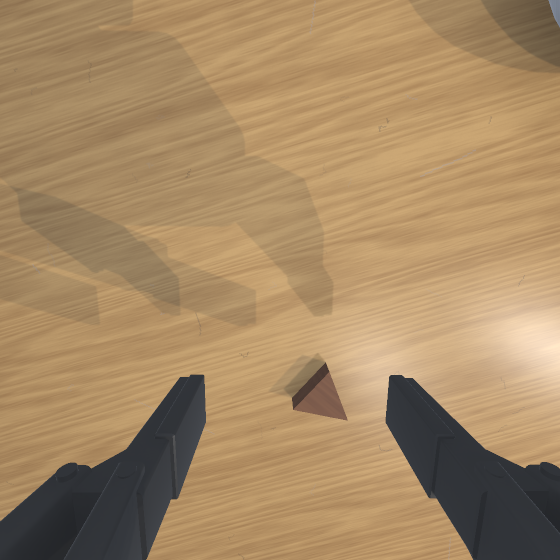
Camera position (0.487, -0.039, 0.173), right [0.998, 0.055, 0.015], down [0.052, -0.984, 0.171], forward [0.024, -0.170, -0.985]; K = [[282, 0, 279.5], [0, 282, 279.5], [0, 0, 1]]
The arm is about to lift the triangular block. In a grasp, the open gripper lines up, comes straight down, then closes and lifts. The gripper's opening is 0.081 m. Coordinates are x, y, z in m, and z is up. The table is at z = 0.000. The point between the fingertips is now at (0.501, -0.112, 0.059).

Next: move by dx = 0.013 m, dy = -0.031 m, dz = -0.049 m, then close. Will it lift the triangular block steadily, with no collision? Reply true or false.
true
